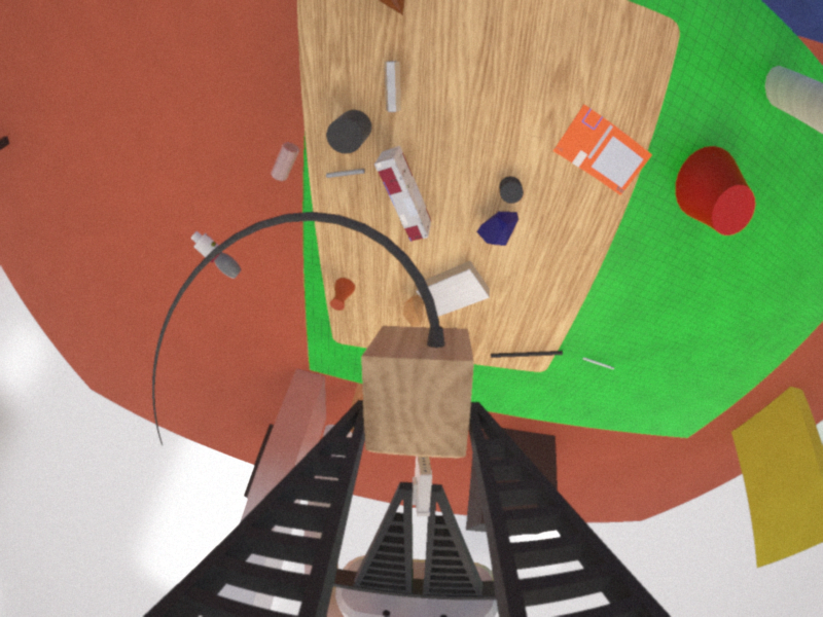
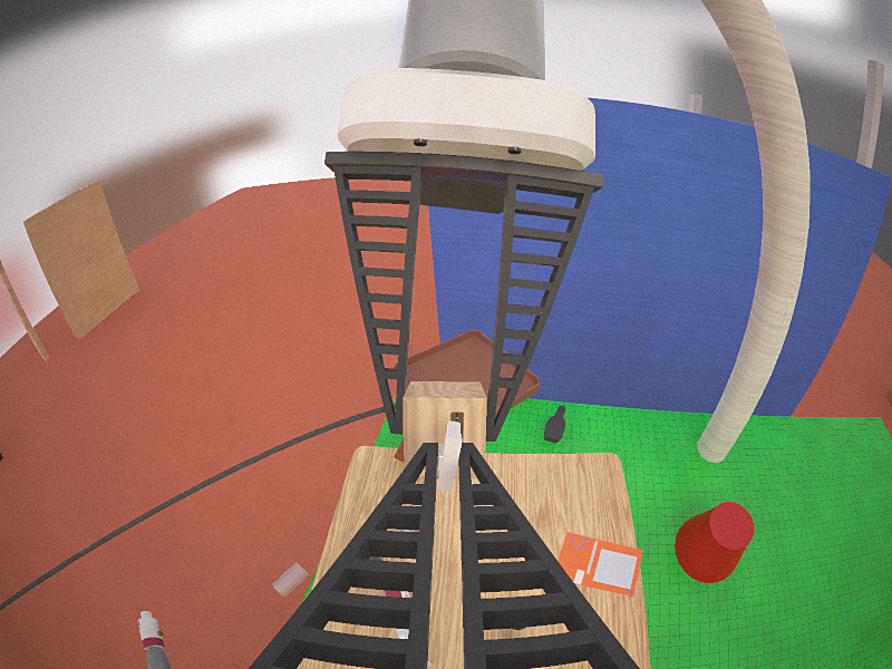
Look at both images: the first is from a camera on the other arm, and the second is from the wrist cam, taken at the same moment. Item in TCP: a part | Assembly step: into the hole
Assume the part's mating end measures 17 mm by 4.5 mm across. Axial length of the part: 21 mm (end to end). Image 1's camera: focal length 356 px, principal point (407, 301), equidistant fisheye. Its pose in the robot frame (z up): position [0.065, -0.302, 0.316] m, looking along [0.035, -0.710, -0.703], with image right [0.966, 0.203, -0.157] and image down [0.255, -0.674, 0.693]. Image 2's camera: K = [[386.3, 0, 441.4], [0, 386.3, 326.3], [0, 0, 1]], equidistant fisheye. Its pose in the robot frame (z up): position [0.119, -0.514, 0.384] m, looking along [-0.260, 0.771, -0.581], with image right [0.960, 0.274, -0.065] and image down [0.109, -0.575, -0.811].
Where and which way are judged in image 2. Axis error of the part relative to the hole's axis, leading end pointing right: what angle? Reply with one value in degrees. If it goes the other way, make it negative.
1
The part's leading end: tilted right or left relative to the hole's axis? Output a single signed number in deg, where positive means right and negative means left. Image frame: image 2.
1
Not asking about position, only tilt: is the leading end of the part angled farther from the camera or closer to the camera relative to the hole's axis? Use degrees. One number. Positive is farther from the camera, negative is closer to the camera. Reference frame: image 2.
0
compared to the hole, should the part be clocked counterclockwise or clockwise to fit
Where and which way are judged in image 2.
counterclockwise
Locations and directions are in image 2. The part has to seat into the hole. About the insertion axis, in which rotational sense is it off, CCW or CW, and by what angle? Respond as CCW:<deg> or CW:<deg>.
CW:10
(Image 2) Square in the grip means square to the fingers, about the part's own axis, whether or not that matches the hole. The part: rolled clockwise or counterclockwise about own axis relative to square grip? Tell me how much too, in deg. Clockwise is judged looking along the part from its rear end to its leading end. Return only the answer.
10 degrees clockwise
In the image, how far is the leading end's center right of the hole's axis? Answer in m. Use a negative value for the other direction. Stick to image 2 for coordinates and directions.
-0.0027
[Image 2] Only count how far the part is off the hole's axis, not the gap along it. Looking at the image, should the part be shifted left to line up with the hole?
No
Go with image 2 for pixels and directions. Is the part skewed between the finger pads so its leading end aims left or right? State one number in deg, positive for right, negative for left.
1
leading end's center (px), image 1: (423, 461)
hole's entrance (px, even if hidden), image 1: (432, 438)
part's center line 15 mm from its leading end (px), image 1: (421, 489)
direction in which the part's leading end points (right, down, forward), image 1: [0.03, -0.98, -0.19]
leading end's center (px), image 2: (450, 442)
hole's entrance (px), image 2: (457, 433)
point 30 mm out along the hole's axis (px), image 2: (458, 462)
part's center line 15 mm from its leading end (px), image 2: (449, 457)
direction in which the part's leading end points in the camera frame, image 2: [0.04, -0.04, 1.00]
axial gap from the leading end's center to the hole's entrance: 0.0110 m
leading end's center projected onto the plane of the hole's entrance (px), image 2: (450, 433)
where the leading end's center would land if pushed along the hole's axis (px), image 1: (424, 438)
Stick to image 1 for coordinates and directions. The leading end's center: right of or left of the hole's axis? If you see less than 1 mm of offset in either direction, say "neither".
left
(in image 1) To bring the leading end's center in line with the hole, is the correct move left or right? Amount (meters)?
0.0027 m right
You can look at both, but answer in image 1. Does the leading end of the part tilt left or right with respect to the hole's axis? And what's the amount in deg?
1 degree right
